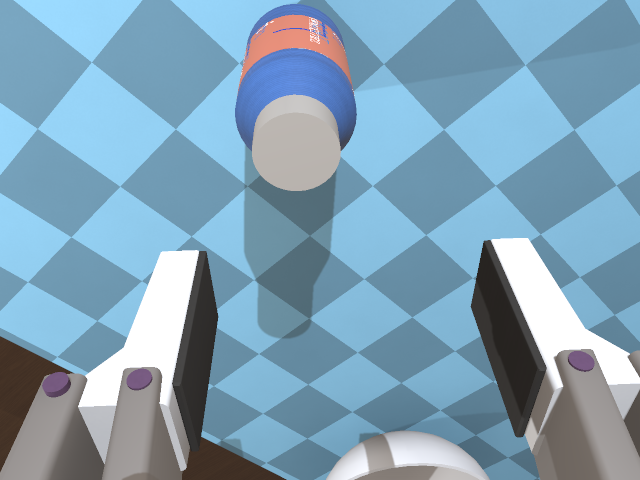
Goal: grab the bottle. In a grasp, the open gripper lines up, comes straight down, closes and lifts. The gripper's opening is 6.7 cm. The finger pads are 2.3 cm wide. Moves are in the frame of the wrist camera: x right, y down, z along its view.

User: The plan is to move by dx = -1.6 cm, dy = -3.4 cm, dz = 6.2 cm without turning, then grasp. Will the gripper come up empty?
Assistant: Yes.

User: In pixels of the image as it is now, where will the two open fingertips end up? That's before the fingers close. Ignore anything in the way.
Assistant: (200, 177) and (385, 170)
